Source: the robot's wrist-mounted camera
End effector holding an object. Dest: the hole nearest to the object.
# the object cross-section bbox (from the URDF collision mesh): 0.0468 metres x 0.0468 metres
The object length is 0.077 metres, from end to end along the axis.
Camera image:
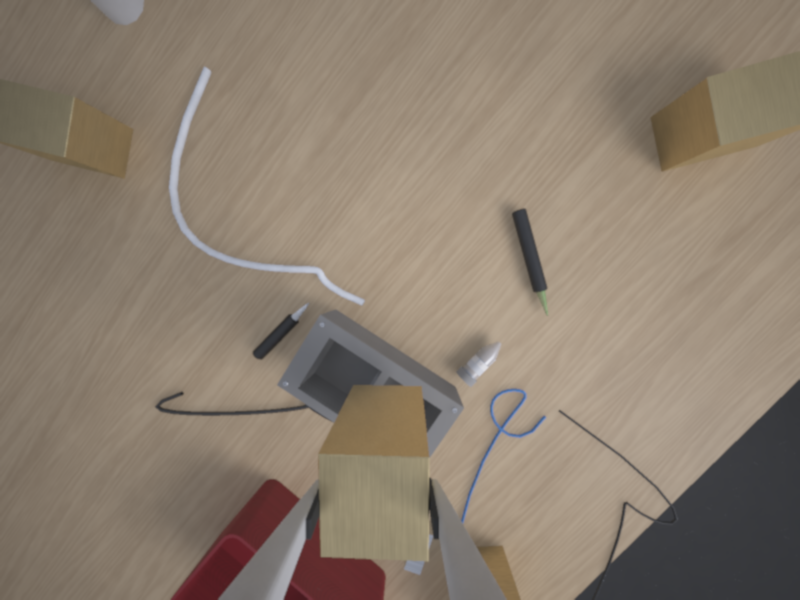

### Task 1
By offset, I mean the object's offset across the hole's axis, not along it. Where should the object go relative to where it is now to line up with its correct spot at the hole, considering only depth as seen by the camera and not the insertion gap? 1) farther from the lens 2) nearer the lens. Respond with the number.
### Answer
1

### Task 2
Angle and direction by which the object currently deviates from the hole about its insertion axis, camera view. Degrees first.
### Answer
33° counterclockwise

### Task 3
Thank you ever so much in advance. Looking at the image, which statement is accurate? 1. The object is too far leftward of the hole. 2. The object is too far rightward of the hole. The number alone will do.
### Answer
1

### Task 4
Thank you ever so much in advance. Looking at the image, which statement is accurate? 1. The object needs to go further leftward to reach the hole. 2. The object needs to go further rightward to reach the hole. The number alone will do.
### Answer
2

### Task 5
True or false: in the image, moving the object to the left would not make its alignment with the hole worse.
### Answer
False
